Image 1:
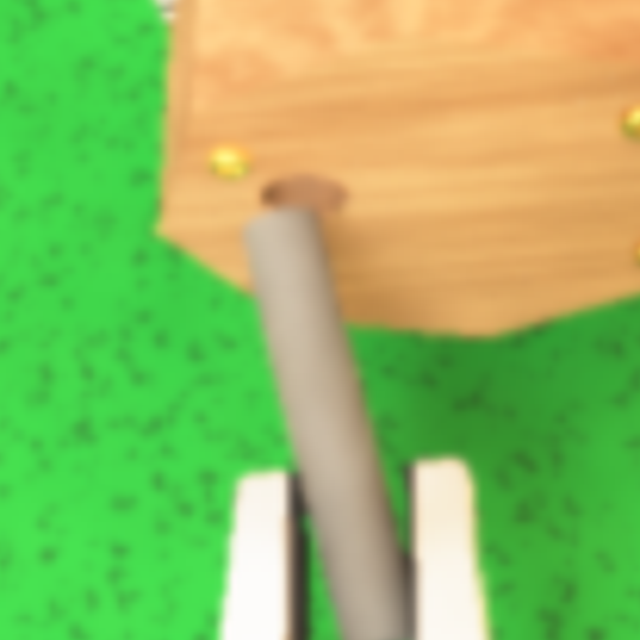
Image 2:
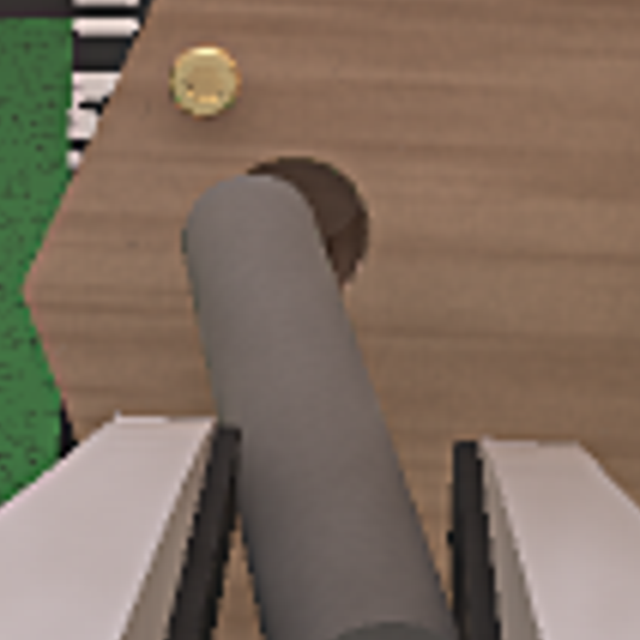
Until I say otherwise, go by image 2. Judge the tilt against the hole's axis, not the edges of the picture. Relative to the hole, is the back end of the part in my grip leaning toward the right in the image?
Yes
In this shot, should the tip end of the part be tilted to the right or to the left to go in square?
It should be tilted to the right.
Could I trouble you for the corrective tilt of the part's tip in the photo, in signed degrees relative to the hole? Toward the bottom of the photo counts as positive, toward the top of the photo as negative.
+11°
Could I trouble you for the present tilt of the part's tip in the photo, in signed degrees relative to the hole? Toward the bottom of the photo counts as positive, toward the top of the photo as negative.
-11°
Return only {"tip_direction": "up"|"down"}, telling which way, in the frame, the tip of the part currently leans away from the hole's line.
{"tip_direction": "up"}
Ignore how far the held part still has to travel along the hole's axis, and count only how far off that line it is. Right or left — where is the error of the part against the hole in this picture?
Left
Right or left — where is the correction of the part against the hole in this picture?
Right
